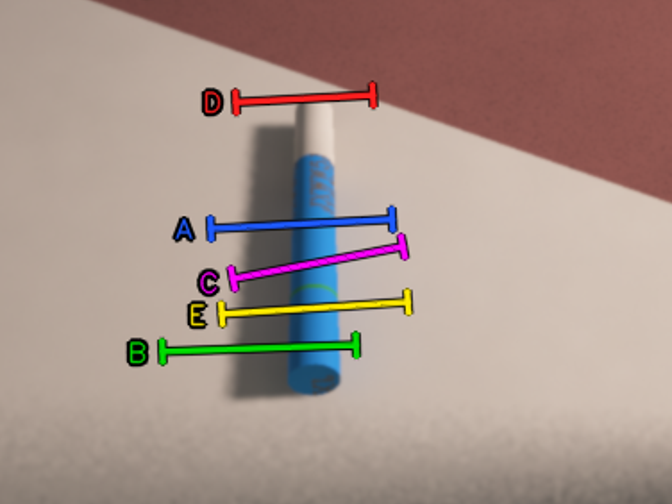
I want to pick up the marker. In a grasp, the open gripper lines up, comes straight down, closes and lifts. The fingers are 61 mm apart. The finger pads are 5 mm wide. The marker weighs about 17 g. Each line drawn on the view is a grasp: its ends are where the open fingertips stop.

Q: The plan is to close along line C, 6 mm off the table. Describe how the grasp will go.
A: It's held firmly, and lifts cleanly.
